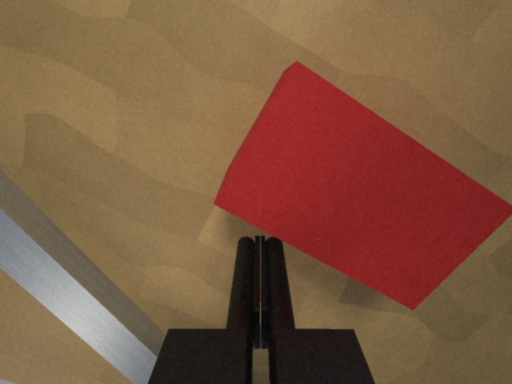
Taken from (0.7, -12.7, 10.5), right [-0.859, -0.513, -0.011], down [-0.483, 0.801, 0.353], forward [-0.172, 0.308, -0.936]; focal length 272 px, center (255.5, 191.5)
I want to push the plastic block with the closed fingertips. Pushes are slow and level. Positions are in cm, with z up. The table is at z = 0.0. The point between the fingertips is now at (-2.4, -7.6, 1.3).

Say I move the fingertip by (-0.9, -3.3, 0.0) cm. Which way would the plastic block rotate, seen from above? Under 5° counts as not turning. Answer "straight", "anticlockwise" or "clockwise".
straight
